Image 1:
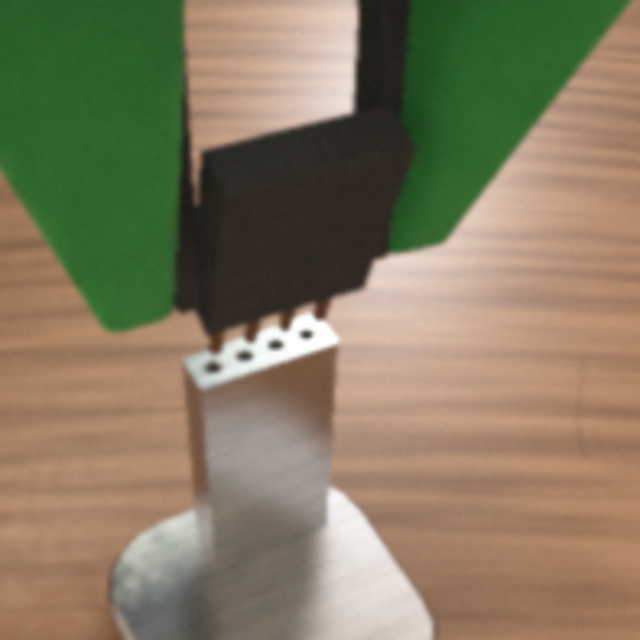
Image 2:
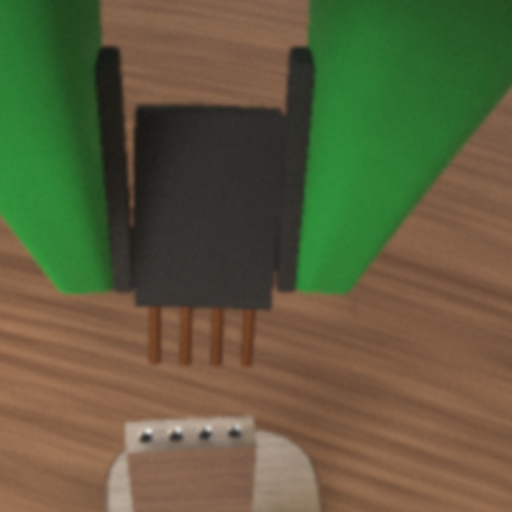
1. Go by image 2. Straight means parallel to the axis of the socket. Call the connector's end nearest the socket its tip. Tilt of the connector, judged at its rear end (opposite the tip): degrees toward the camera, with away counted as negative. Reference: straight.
-20°

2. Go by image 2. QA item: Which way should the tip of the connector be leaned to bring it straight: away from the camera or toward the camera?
The tip should be leaned 20° away from the camera.

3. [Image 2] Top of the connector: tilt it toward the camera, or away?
Toward

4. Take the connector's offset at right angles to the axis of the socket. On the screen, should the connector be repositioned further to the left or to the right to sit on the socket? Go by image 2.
It should be repositioned further to the left.

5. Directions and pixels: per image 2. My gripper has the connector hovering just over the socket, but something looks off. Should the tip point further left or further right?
Further right.

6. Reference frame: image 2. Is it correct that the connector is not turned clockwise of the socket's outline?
No

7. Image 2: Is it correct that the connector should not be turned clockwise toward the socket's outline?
Yes

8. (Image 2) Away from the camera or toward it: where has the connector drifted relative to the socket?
Away from it
